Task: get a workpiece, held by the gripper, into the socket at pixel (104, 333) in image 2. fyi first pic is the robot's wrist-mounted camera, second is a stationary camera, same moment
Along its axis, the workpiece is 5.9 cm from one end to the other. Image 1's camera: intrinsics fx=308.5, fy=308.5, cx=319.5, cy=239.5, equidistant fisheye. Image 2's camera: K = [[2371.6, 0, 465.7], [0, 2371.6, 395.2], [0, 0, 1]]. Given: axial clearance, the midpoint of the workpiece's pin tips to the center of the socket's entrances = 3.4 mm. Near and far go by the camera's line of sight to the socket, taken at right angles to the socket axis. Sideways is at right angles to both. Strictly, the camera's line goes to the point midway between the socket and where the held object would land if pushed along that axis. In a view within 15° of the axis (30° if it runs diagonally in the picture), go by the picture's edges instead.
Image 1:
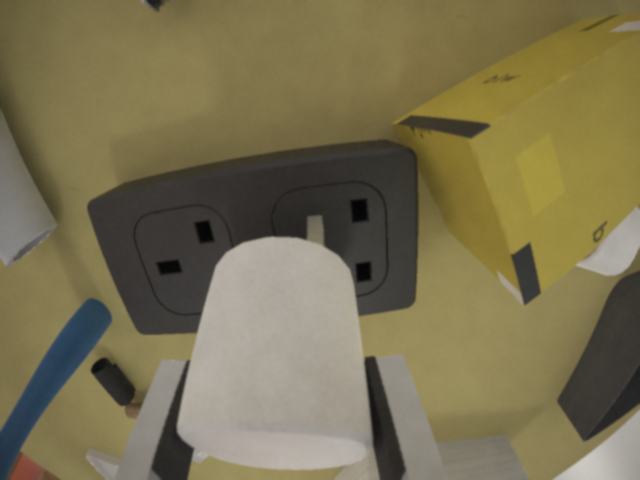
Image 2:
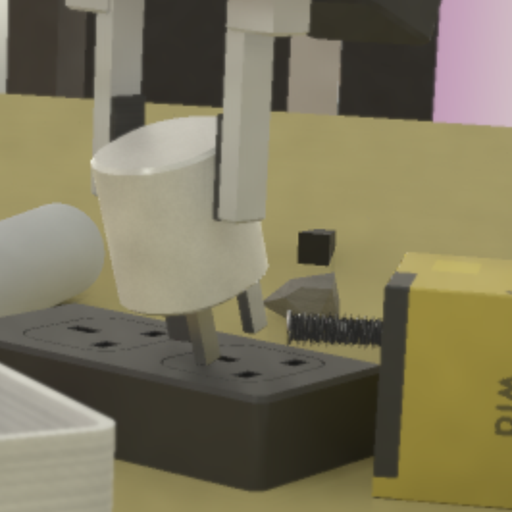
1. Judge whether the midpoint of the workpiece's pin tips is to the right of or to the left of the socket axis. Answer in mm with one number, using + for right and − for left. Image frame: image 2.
+28.7

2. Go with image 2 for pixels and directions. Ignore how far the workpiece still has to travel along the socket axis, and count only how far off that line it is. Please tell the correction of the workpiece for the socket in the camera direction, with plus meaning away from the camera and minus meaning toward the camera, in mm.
+21.6 mm

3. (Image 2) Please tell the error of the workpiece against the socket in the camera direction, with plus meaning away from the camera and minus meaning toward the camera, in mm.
-21.6 mm

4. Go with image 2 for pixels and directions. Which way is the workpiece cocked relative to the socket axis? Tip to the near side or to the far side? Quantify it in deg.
10 deg to the far side

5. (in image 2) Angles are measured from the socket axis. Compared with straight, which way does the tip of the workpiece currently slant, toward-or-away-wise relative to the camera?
Away from the camera

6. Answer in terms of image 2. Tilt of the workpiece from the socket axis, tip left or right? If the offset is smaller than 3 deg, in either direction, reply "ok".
right

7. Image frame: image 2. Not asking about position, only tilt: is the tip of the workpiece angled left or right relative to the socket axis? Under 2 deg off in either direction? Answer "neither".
right

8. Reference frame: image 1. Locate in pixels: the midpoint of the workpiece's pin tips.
x=288, y=254

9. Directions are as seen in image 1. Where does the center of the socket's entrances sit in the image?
x=187, y=265

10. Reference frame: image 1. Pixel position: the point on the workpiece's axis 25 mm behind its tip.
x=284, y=320

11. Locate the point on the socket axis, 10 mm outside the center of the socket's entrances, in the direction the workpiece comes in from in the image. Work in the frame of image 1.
x=177, y=280

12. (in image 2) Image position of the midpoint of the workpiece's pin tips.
x=205, y=341

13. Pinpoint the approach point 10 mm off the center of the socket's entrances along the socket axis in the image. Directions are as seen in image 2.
x=105, y=299

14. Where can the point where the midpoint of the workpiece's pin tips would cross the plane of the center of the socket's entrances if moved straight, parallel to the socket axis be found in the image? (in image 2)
x=205, y=353

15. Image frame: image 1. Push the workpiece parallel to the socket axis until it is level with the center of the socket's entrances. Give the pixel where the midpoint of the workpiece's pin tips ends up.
x=289, y=250
